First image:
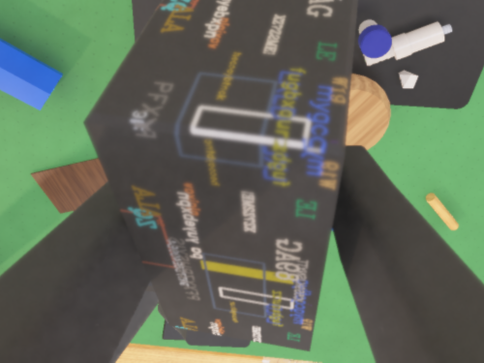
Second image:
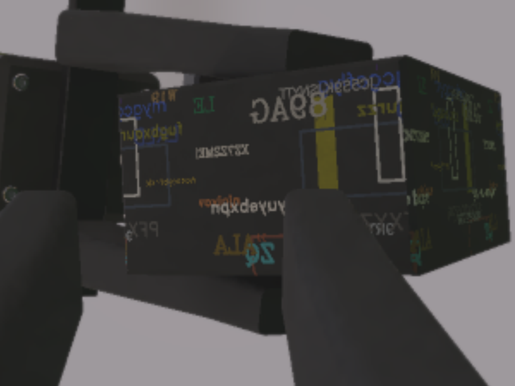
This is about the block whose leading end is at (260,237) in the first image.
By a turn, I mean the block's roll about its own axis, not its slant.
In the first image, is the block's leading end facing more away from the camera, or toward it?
Away
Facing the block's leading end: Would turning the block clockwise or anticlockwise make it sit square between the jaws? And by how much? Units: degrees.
Clockwise, 10 deg
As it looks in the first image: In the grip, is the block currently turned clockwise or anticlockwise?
Clockwise
